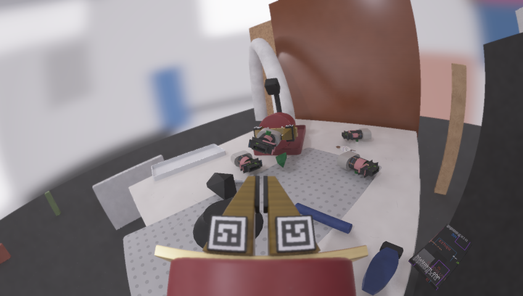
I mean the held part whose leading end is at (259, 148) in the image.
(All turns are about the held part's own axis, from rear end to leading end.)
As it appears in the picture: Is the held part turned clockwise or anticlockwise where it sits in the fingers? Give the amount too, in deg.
Clockwise, 20 degrees
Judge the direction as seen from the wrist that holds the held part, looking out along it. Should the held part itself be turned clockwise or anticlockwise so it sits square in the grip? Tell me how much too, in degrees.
Clockwise, 20 degrees
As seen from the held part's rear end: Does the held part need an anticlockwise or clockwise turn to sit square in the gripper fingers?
Clockwise
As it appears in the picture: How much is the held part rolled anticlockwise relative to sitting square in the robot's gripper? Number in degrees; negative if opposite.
-20
